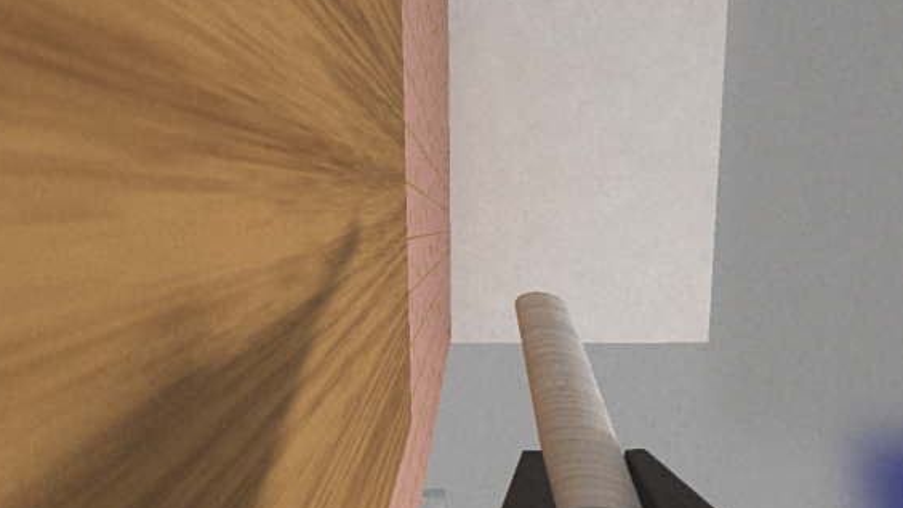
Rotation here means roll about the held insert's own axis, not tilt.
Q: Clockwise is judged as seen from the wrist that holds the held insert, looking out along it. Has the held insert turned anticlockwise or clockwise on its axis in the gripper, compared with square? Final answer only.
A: clockwise

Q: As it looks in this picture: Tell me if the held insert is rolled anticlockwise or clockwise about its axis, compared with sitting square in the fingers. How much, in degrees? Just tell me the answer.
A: 14 degrees clockwise

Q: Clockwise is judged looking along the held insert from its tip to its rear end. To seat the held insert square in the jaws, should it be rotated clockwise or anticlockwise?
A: clockwise

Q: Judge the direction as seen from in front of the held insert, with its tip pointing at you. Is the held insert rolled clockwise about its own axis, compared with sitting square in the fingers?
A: no
